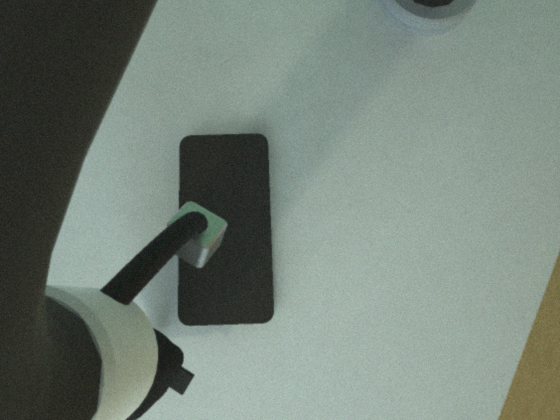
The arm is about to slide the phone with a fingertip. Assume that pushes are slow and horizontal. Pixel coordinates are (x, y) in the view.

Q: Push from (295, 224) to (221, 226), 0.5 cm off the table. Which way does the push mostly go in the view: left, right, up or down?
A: left

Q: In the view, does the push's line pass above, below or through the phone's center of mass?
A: Through it

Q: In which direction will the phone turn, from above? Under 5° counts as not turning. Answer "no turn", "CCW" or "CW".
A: no turn
